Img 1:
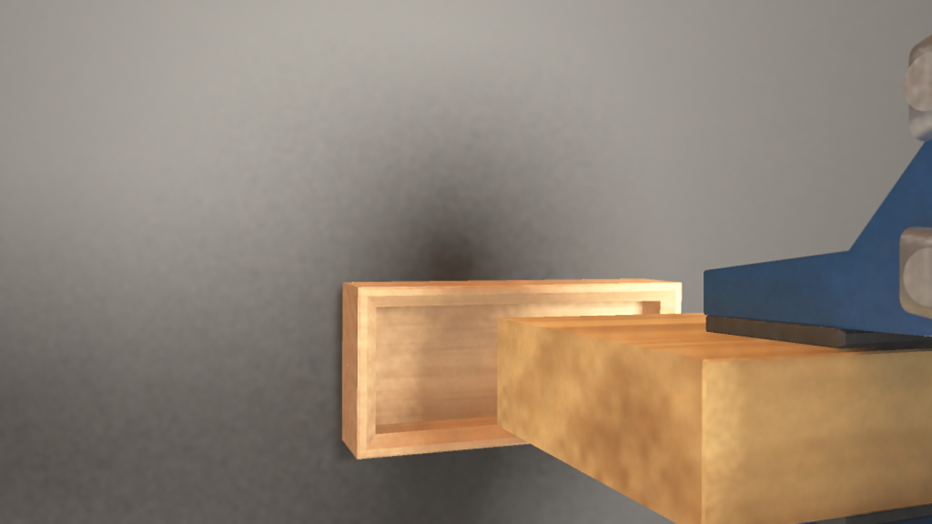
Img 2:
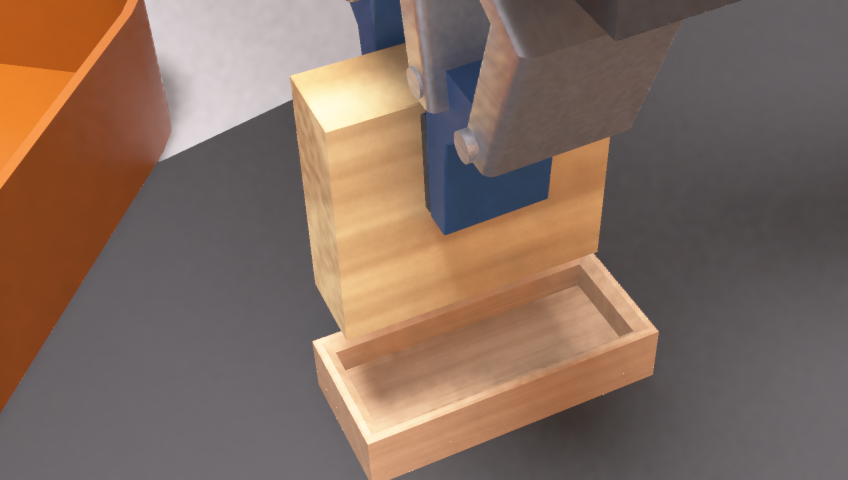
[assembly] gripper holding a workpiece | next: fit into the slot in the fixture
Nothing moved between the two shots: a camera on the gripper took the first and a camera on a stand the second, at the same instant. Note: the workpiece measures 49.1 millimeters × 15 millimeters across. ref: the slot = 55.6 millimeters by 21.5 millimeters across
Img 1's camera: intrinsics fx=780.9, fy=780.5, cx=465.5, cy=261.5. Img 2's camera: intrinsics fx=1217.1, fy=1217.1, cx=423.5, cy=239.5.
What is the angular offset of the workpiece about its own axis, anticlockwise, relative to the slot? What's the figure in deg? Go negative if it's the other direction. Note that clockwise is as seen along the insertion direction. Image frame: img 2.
0
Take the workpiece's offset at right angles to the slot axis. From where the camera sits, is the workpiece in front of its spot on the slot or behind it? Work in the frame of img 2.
in front
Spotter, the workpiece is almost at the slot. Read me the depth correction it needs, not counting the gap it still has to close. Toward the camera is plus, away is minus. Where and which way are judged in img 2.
-6.8 mm
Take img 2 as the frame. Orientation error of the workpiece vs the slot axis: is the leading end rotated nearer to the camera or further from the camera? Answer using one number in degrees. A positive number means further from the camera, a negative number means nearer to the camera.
+1
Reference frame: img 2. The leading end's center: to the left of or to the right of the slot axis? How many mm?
Left, 5.0 mm
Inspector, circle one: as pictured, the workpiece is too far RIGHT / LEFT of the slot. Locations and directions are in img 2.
Left
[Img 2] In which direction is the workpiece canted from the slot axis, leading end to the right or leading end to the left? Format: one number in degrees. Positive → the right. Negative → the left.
-1
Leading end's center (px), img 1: (648, 363)
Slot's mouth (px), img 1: (532, 364)
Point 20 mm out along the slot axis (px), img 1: (586, 385)
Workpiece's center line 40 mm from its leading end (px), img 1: (867, 415)
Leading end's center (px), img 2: (457, 268)
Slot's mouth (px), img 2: (485, 335)
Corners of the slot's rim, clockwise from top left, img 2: (334, 345), (579, 257), (634, 324), (377, 423)
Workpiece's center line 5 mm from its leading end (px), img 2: (457, 248)
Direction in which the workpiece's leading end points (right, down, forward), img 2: [0.02, 0.71, 0.70]
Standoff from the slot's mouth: 25.2 mm
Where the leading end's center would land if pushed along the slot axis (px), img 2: (459, 361)
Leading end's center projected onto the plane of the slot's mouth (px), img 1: (570, 341)
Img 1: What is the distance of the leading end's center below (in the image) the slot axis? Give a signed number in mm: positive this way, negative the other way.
-6.1
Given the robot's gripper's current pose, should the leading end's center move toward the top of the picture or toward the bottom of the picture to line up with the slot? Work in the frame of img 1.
Down
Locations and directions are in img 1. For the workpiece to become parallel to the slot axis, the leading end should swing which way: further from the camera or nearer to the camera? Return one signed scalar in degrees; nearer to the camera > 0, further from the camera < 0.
+1
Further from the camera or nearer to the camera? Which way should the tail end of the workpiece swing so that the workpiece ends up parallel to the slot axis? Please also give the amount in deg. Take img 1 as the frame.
Further, 1°
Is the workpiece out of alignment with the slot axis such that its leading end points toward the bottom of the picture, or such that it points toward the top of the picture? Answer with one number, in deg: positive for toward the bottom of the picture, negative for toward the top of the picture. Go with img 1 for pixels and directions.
+2
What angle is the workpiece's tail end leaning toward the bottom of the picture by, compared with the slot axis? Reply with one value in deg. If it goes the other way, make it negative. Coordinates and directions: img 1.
-2
